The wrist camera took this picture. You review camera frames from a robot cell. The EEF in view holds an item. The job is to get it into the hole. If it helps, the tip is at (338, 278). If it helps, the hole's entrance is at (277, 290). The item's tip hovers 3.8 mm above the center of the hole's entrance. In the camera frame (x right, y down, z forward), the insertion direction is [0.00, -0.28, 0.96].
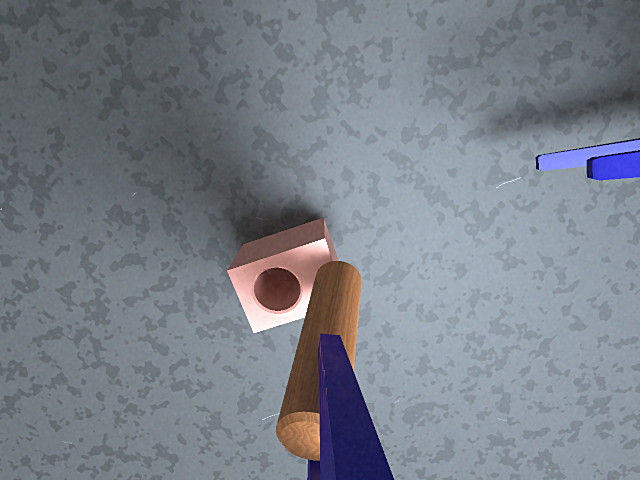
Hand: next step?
Tilt the item's back end 7 degrees right and 14 degrees to the near side, pivoting on its tip. Shift the item 32.0 mm left and 10.8 mm to the far side. Then push it straight in.

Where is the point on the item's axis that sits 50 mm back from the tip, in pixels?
(326, 347)

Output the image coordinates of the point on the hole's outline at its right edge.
(300, 292)

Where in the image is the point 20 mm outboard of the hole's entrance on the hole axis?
(272, 306)

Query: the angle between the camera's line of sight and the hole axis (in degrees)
24 degrees

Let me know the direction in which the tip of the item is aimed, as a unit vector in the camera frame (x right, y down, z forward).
[0.14, -0.49, 0.86]

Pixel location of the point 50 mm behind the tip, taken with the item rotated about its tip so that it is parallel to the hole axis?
(344, 323)

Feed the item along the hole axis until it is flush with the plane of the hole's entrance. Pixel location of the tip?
(338, 275)
